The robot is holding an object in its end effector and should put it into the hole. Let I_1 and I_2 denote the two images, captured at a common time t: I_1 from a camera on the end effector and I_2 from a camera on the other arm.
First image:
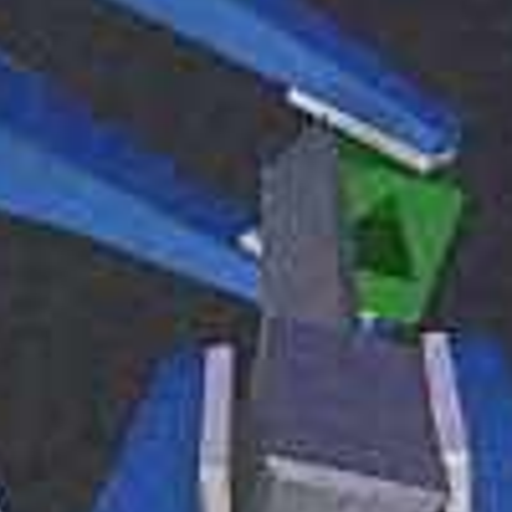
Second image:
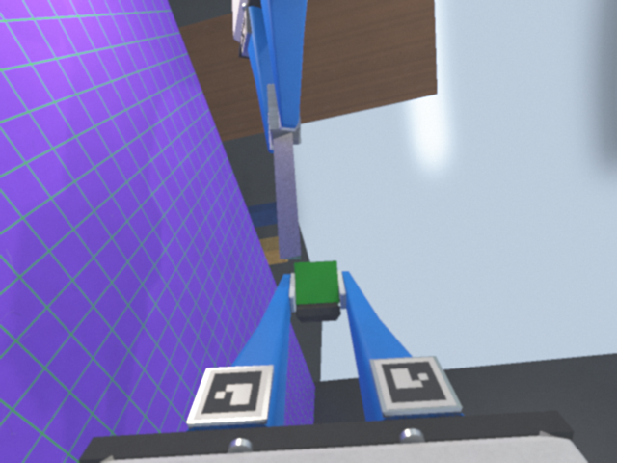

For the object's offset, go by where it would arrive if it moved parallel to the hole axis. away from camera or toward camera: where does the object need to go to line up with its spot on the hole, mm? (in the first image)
away from camera, 12.6 mm
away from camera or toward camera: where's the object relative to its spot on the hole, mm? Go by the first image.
toward camera, 12.6 mm
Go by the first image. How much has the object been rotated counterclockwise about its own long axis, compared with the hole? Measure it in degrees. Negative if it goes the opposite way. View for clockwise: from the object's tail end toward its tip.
3
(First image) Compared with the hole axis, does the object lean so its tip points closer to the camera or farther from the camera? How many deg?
farther, 2°
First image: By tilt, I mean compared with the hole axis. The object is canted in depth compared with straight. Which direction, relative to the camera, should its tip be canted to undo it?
Toward the camera
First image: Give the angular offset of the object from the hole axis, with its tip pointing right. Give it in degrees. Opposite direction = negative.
2
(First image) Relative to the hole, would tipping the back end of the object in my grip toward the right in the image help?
Yes
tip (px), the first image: (312, 159)
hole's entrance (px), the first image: (374, 243)
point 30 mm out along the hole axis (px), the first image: (400, 373)
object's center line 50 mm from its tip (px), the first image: (324, 367)
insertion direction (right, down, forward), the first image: [-0.04, -0.39, 0.92]
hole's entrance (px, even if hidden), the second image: (315, 265)
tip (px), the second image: (293, 258)
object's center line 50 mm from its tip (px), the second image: (286, 149)
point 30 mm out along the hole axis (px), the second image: (312, 202)
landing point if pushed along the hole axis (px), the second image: (294, 261)
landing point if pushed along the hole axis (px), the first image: (311, 153)
